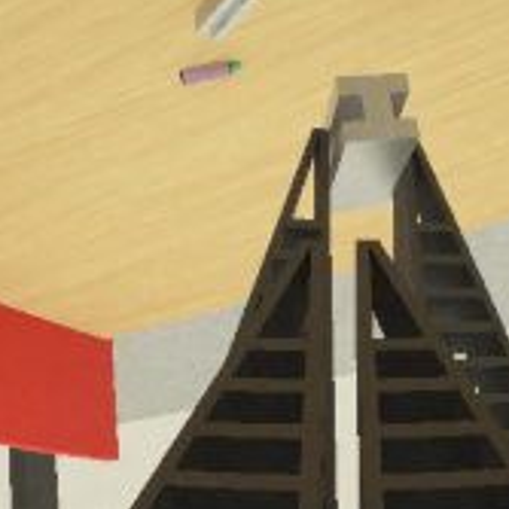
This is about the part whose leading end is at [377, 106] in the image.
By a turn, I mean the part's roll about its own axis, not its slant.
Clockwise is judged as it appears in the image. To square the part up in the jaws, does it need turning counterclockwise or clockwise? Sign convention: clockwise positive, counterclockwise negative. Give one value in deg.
8
